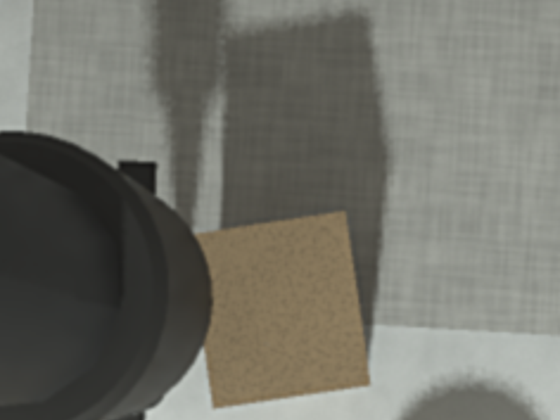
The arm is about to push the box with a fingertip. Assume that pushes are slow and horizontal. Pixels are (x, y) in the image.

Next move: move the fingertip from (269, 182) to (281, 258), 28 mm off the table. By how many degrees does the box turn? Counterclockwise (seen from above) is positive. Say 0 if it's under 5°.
0
